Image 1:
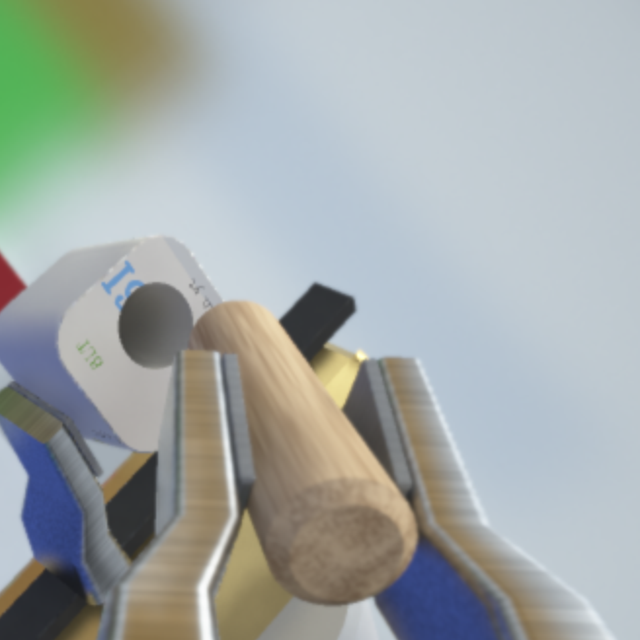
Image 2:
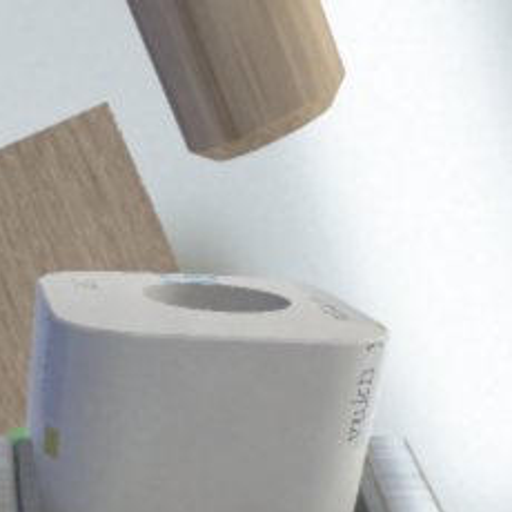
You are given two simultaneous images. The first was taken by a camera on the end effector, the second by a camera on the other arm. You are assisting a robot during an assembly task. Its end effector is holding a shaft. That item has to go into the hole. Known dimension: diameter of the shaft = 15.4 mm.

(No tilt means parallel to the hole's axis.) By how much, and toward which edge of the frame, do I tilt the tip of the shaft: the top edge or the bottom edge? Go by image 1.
18° toward the bottom edge

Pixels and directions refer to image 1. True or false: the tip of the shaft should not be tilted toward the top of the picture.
True

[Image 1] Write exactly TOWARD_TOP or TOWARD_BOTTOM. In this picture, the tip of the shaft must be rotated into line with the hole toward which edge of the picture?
TOWARD_BOTTOM

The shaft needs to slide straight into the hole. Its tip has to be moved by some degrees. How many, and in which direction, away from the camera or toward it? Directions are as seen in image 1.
24 degrees, toward the camera.

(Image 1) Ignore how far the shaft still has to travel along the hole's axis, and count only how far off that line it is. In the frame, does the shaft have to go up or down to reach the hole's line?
It has to go up in the frame.

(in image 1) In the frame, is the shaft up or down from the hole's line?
It's down from the line in the frame.

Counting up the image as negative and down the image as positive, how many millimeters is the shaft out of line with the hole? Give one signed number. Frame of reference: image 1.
+2 mm

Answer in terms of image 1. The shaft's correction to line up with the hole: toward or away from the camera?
Toward

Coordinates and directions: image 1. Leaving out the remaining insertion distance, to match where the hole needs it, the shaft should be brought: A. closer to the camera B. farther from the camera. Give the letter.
A

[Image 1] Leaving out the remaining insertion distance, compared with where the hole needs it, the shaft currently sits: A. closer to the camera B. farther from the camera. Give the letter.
B
